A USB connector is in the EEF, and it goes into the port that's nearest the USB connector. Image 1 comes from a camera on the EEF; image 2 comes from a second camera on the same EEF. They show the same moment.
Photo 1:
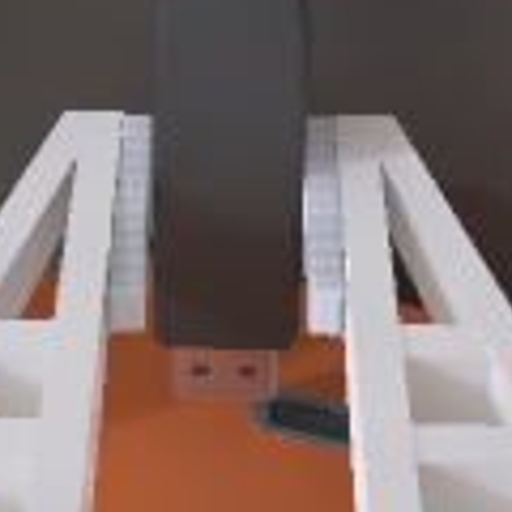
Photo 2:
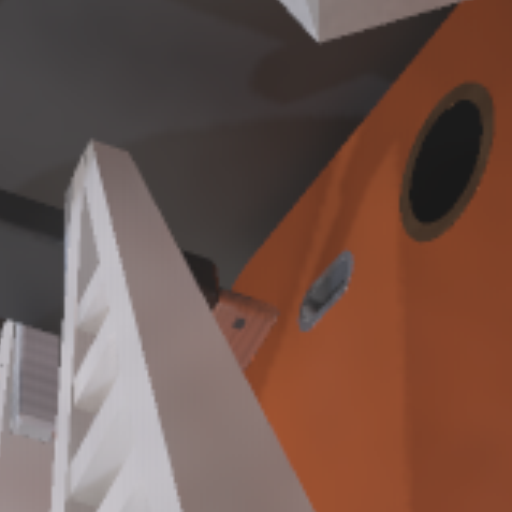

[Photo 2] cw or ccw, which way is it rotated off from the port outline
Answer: ccw
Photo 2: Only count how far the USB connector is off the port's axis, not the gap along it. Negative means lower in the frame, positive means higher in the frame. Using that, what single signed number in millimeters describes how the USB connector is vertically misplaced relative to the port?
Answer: -6.4 mm
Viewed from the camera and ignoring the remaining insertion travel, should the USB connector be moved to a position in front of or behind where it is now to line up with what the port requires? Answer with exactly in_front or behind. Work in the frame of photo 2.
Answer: in_front
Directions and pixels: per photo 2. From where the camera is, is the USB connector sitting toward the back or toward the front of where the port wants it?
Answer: back
